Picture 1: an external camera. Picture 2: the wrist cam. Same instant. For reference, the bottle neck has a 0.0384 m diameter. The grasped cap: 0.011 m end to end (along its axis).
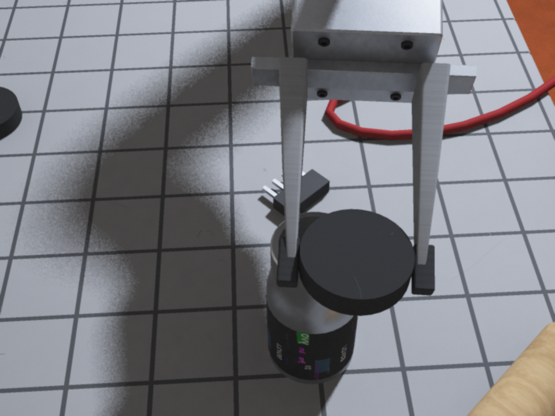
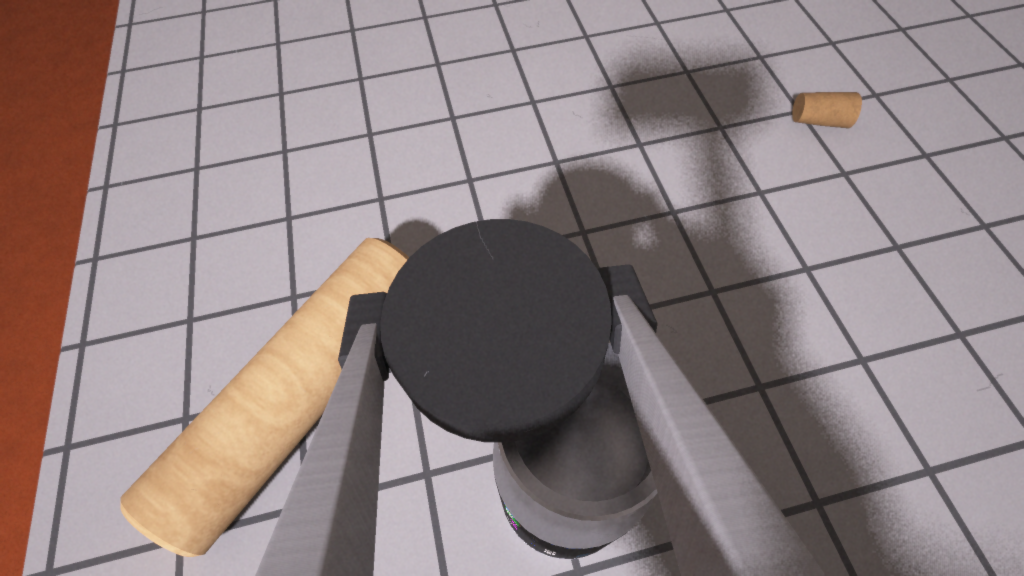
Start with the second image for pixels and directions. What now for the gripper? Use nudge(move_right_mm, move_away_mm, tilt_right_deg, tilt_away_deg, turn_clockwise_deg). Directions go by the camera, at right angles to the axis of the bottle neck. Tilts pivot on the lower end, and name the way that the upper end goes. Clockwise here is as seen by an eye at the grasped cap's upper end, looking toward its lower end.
nudge(19.7, -14.3, 2, 0, 0)

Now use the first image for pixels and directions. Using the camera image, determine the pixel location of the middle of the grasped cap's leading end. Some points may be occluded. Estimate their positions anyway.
(354, 269)

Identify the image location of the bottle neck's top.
(315, 244)

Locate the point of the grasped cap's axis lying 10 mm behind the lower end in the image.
(356, 253)

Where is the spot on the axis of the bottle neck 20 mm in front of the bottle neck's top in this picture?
(316, 213)

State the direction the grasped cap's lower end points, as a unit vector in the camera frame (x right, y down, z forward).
[-0.02, 0.66, 0.75]

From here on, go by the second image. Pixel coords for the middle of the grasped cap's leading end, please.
(499, 336)

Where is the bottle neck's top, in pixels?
(587, 421)

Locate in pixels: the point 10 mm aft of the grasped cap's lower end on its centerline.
(495, 315)

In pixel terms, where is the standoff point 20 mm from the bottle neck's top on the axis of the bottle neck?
(598, 390)

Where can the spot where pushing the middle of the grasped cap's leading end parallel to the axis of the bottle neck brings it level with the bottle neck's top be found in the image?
(501, 350)

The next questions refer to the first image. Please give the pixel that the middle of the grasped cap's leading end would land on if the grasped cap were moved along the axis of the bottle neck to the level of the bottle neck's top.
(353, 280)

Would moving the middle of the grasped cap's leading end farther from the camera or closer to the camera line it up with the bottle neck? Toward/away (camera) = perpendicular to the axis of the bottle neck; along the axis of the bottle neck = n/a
farther

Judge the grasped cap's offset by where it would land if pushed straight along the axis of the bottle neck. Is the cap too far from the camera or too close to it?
Too close to the camera, by 18 mm.
